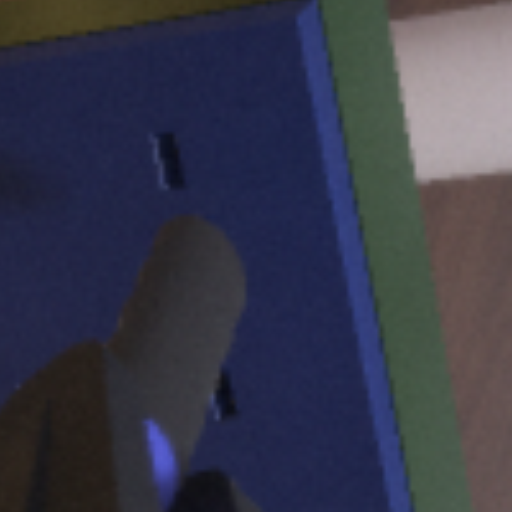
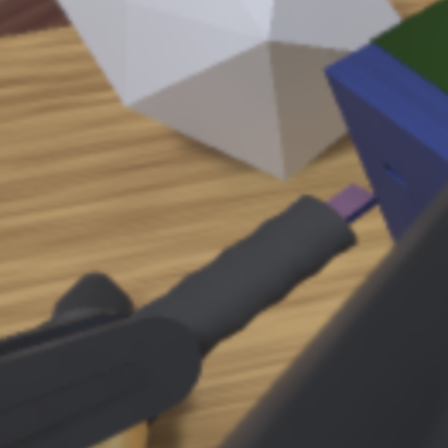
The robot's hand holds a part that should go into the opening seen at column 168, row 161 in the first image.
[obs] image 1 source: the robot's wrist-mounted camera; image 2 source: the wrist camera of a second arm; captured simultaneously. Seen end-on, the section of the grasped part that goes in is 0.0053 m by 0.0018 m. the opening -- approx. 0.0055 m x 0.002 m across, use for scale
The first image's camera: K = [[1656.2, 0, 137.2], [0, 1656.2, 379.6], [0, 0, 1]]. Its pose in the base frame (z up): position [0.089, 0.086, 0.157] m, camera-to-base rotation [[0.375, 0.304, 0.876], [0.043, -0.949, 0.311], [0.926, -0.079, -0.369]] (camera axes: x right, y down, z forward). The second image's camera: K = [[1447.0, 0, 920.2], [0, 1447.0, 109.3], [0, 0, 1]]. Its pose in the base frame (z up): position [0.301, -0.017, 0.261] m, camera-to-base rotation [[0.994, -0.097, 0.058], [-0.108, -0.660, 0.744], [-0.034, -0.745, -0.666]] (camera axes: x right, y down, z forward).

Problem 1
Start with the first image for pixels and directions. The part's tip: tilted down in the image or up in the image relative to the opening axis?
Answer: Up

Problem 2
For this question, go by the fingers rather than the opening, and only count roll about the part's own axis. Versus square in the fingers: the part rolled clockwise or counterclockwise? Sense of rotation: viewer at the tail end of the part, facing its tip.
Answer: Clockwise

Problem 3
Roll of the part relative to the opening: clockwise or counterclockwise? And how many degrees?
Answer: Counterclockwise, 0.3°

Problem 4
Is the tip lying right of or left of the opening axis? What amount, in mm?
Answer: Right, 7 mm

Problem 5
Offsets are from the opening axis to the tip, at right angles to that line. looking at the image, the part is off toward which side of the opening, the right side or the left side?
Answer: the right side

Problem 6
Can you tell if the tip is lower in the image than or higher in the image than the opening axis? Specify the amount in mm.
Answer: Lower, 5 mm
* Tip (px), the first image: (212, 239)
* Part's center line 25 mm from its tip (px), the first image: (158, 377)
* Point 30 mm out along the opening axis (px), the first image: (67, 270)
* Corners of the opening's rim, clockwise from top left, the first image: (153, 136), (172, 133), (184, 185), (165, 188)
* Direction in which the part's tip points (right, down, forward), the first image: [0.22, -0.54, 0.81]
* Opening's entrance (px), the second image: (394, 174)
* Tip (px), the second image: (366, 193)
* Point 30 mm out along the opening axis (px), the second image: (224, 283)
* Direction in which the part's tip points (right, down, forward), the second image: [0.55, -0.53, 0.65]
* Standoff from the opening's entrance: 8 mm
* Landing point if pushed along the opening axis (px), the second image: (407, 166)
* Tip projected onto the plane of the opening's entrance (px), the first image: (232, 213)
